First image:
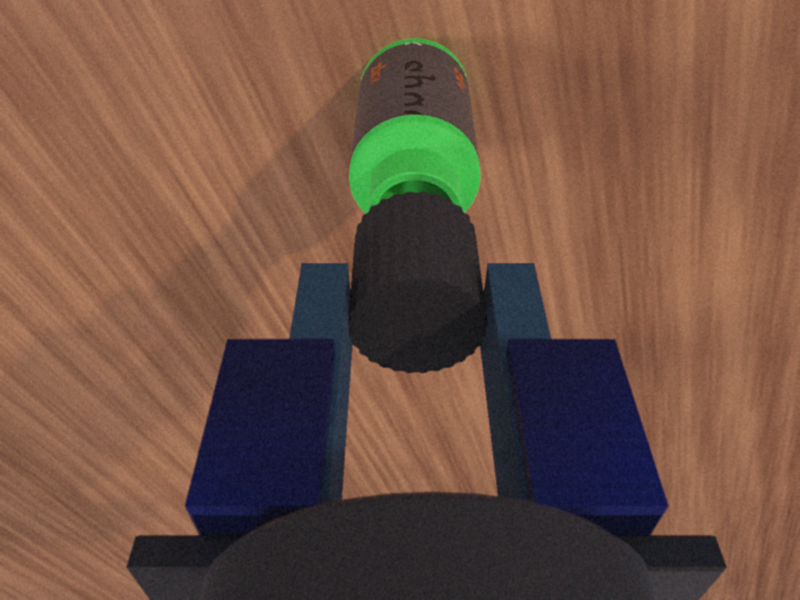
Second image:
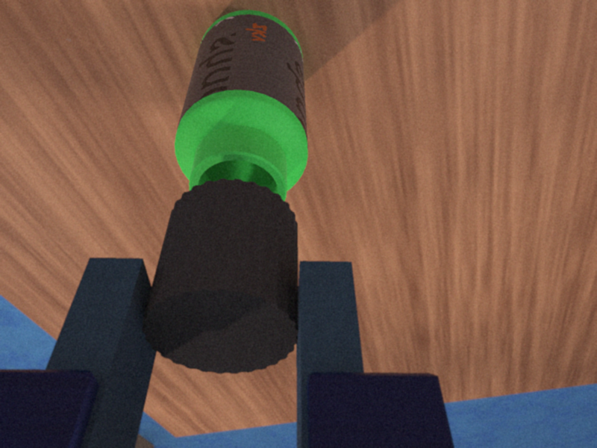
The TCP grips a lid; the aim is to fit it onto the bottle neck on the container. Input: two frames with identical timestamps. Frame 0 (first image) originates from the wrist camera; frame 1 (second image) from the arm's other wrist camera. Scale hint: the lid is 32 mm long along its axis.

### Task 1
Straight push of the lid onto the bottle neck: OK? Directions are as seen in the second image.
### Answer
Yes. It's lined up and straight, so guide it straight on.
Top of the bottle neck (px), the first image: (414, 213)
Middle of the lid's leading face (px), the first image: (415, 241)
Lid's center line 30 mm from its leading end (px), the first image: (417, 323)
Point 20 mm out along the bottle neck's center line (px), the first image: (415, 259)
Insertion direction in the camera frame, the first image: [0.01, -0.70, 0.71]
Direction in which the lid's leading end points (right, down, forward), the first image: [0.00, -0.71, 0.71]
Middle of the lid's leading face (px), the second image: (234, 227)
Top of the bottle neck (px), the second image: (238, 192)
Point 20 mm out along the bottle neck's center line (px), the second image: (232, 246)
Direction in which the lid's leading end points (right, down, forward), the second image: [-0.01, -0.71, 0.70]
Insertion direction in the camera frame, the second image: [-0.02, -0.72, 0.69]
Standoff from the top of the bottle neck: 13.2 mm
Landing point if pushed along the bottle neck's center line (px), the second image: (238, 192)
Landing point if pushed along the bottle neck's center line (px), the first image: (415, 212)

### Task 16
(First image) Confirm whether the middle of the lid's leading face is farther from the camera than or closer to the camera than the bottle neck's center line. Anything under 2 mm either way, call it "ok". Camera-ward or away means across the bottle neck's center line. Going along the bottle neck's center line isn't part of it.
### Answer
ok
